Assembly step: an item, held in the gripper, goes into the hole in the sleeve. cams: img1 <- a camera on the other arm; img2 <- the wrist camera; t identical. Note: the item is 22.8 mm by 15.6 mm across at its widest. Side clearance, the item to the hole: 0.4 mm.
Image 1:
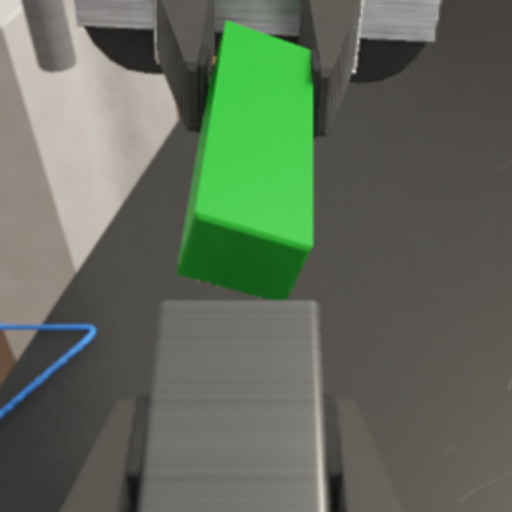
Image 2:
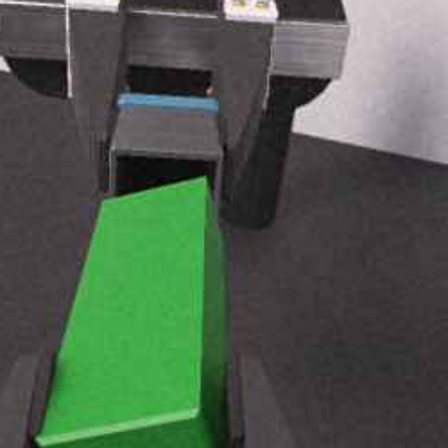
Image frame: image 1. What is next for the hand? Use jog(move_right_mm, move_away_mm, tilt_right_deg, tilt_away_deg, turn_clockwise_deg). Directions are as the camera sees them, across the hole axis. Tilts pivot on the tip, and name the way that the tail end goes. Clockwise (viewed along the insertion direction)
jog(0.0, 0.0, -2, -4, 18)

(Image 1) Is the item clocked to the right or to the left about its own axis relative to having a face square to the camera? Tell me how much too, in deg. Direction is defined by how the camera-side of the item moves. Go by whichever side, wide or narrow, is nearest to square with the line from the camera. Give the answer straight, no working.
Right, 12.9 degrees

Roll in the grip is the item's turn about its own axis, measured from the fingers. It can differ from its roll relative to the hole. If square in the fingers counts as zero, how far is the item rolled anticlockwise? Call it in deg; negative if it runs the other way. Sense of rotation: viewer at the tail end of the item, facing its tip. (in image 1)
15.8
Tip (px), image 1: [242, 263]
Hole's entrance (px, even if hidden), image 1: [240, 337]
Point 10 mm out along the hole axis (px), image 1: [241, 297]
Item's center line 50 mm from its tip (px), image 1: [254, 125]
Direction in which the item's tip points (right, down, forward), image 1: [-0.04, 0.77, -0.63]
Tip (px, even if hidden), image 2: [164, 220]
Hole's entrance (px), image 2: [165, 191]
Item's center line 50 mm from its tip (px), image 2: [148, 346]
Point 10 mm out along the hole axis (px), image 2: [164, 206]
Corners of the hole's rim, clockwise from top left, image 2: [116, 154], [216, 160], [211, 226], [115, 221]
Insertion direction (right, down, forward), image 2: [-0.02, -0.54, 0.84]
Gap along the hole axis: 19.0 mm
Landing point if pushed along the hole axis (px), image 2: [165, 191]
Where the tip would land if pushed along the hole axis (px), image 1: [240, 337]

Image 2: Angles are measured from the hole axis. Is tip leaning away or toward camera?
toward

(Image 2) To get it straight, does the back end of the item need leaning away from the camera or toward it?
Toward the camera
